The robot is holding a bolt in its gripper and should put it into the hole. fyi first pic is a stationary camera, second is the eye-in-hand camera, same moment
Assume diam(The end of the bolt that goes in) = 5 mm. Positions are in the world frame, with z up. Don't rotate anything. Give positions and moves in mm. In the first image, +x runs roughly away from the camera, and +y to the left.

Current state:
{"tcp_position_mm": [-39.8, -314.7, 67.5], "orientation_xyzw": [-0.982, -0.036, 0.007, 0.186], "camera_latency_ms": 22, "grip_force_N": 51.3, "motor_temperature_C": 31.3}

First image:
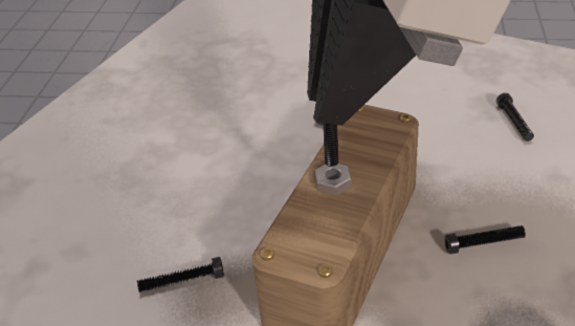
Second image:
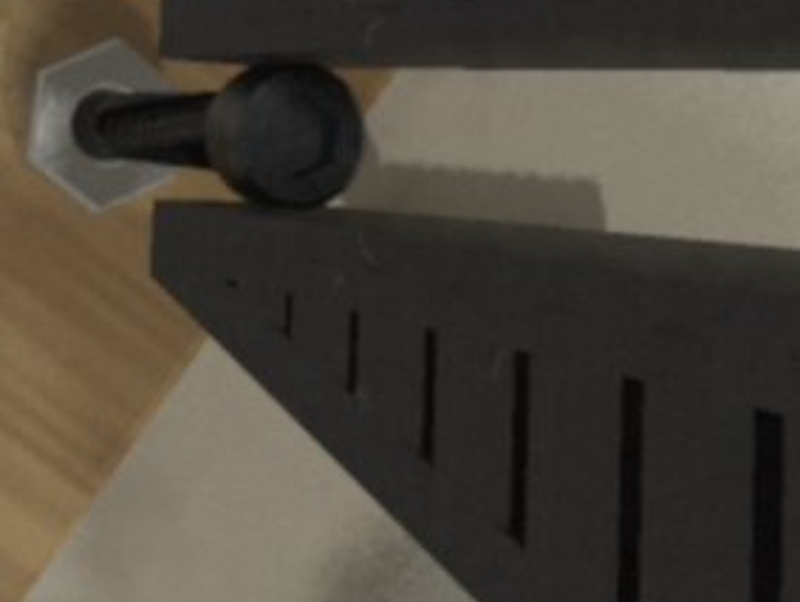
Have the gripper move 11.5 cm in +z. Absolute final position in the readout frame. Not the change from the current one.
[-39.8, -314.7, 182.5]
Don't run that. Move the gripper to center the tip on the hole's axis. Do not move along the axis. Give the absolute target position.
[-39.7, -314.9, 67.5]
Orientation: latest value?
[-0.982, -0.036, 0.007, 0.186]
